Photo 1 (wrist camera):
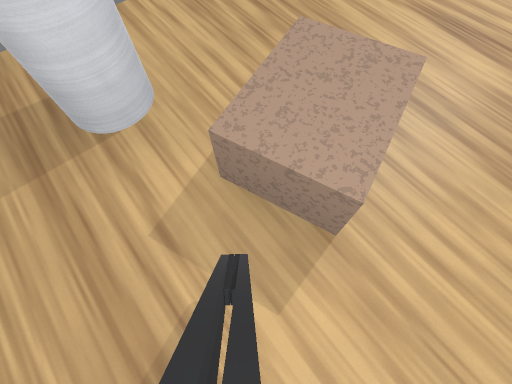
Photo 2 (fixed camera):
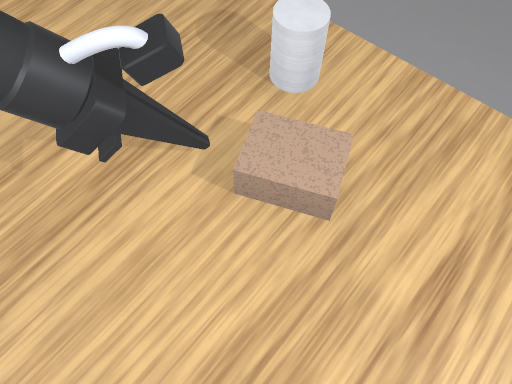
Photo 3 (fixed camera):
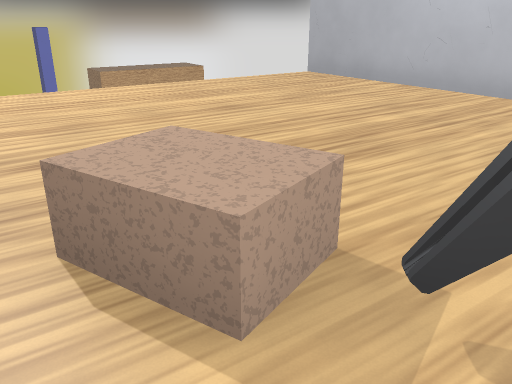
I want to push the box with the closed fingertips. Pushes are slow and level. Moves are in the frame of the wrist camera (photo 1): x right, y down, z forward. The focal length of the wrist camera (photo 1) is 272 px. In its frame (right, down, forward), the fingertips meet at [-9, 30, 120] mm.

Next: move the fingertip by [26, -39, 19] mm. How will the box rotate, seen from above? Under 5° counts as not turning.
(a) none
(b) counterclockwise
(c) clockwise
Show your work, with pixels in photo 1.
The push goes from [235, 260] to [288, 173].
In photo 1, it goes mostly up.
The center of mass is at [317, 120]. Projected to the push's height, it's at [316, 124].
The push's line passes through the center of mass.
Pushing up, through the center of mass, slides it with almost no turn.
Answer: a

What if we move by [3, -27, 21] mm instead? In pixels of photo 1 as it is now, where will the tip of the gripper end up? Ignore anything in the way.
[243, 198]

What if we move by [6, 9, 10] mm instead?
[249, 273]

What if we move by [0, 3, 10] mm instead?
[236, 261]

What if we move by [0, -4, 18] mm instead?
[237, 244]
